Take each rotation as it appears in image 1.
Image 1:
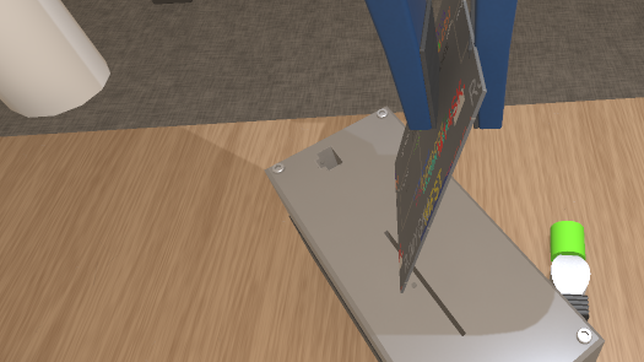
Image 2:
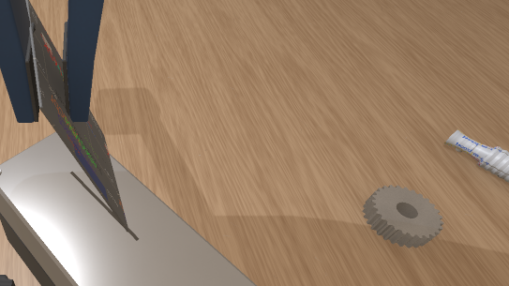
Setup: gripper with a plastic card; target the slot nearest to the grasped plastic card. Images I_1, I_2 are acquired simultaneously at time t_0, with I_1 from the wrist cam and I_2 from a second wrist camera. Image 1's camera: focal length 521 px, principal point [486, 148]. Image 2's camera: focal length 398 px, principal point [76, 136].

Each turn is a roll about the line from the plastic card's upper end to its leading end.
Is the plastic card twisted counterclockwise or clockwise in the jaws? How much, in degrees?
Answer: counterclockwise, 10°
